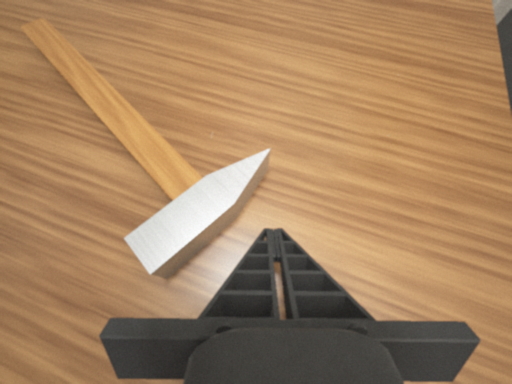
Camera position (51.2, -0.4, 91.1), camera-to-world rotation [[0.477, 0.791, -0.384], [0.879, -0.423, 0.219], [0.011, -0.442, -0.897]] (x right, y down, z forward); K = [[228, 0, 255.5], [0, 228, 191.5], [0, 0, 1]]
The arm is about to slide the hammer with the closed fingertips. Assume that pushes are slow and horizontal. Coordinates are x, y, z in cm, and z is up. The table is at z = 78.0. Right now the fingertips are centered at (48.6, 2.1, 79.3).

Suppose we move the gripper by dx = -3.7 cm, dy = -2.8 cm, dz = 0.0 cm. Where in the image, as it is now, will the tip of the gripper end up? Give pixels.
(197, 199)

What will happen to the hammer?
It slides along with almost no turn.

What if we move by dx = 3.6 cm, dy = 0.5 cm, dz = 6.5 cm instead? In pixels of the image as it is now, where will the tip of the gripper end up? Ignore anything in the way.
(396, 273)

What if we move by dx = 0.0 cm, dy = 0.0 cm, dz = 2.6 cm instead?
(277, 213)
